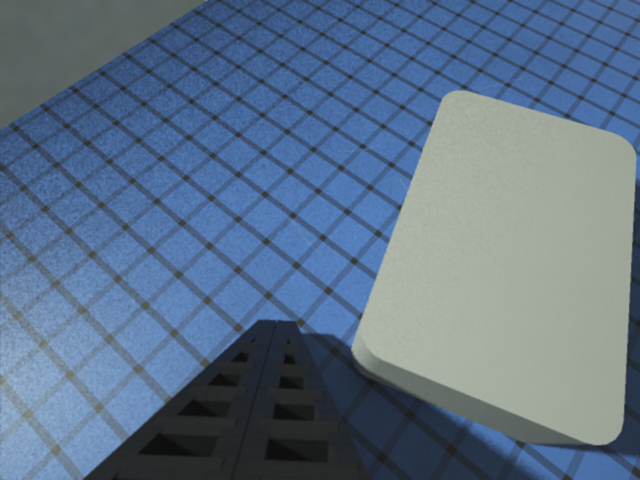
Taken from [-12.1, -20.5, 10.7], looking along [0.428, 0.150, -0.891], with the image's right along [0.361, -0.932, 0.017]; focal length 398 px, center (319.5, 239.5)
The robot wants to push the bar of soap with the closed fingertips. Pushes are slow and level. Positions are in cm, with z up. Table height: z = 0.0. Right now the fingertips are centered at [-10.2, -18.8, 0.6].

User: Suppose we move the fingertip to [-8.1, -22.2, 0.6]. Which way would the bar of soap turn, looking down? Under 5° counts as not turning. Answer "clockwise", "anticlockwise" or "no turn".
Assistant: anticlockwise

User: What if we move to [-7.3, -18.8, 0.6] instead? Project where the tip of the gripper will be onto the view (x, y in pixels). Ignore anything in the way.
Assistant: [319, 241]

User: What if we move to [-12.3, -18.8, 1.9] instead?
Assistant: [228, 421]
